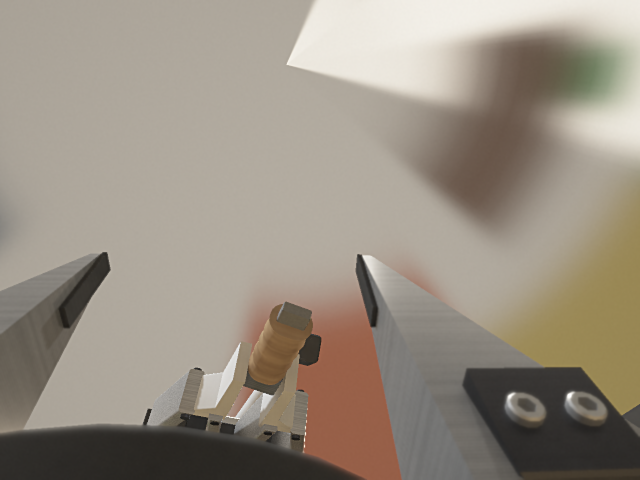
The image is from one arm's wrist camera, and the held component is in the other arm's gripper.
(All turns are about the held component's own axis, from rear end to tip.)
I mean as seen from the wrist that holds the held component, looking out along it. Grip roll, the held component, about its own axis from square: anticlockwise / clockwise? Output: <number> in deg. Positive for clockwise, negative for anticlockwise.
-7.0
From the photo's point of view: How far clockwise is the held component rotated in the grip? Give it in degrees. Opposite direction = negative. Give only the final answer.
+7.0
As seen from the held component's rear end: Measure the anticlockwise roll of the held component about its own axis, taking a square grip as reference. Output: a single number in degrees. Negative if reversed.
+7.0
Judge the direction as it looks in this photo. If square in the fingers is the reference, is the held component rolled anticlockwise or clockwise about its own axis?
clockwise
